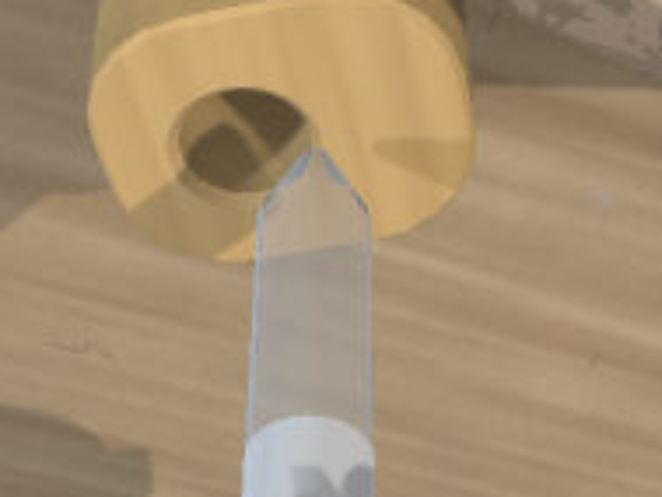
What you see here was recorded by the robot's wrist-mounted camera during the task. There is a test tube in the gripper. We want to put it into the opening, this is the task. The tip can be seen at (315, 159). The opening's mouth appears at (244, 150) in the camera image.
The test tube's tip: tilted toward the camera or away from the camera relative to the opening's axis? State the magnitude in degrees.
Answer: Away, 2 deg
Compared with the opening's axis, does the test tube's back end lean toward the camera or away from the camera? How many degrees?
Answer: Toward, 2 deg
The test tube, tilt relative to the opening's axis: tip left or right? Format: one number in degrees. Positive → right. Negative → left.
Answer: 1
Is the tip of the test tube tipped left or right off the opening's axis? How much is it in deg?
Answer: Right, 1 deg
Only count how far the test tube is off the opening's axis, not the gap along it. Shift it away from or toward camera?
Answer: Away
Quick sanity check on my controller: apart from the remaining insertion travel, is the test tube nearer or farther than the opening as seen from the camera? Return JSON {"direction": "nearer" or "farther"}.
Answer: {"direction": "nearer"}
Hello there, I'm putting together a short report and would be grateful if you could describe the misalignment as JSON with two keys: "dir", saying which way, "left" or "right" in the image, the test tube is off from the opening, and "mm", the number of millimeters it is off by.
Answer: {"dir": "right", "mm": 5.8}
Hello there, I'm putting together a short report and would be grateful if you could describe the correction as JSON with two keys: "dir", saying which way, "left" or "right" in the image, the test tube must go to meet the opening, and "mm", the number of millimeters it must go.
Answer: {"dir": "left", "mm": 5.8}
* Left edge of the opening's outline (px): (178, 149)
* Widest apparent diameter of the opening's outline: 133 px
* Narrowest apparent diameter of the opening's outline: 102 px
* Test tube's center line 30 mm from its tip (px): (309, 427)
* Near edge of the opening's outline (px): (244, 97)
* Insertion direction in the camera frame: [0.01, -0.78, 0.63]
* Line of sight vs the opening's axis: 40 deg
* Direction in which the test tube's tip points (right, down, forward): [0.03, -0.75, 0.66]
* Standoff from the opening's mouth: 3.4 mm
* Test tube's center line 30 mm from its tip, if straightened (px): (317, 438)
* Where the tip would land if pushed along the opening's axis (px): (315, 131)
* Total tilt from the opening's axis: 2 deg
